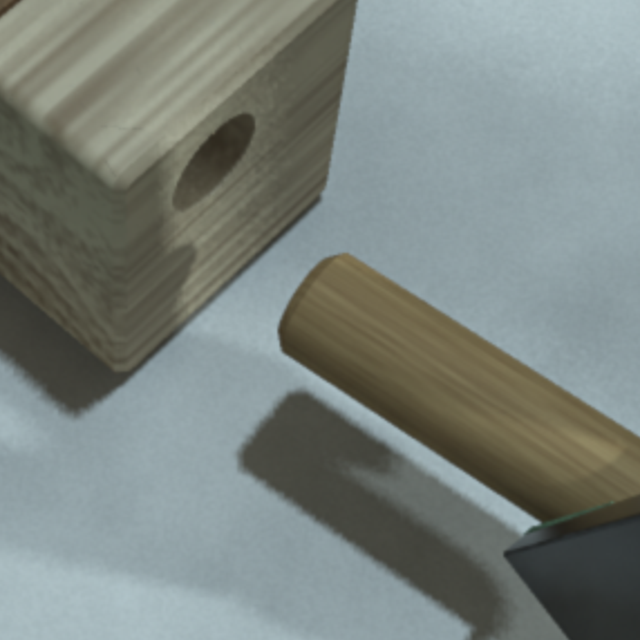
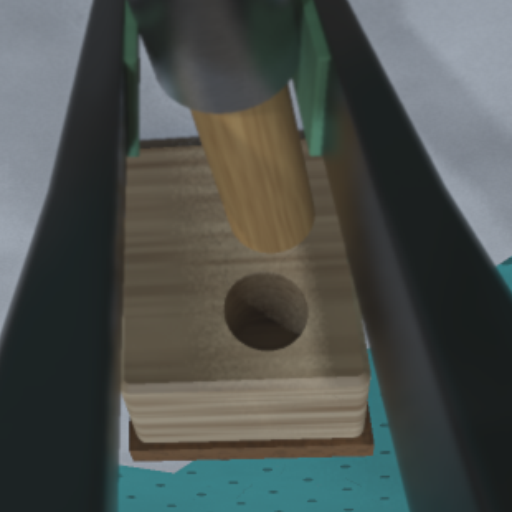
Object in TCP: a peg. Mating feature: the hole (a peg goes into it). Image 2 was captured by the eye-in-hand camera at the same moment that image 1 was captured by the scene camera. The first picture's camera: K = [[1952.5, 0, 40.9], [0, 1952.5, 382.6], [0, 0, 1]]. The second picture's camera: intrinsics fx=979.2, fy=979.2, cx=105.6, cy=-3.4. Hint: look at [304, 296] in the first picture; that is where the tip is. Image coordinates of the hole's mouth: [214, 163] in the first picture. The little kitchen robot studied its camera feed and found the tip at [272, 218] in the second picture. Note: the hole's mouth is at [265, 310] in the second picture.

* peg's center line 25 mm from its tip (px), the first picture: [446, 387]
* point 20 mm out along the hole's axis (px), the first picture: [315, 243]
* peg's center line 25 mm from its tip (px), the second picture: [254, 153]
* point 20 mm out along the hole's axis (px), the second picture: [262, 267]
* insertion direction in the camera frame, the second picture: [0.15, 0.66, 0.73]
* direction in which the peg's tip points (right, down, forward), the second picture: [0.26, 0.65, 0.72]
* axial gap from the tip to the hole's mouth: 22 mm
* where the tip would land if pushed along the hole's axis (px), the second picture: [274, 266]
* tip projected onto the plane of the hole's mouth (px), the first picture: [198, 211]
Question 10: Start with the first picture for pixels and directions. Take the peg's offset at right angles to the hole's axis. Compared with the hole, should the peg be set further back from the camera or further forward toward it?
Further forward
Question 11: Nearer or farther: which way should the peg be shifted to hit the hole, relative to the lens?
Nearer
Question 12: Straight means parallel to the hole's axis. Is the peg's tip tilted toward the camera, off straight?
Yes.
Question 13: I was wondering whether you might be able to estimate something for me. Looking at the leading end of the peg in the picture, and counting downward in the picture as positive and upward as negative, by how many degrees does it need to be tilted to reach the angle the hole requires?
-6°
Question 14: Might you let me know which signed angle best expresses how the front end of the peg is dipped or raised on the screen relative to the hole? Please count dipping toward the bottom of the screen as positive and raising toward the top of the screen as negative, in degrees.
+6°
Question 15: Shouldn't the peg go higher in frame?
Yes
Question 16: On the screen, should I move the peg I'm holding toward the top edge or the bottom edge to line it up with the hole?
top
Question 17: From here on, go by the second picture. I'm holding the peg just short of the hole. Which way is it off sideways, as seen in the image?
Right.
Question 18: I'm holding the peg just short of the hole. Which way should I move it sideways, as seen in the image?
Left.
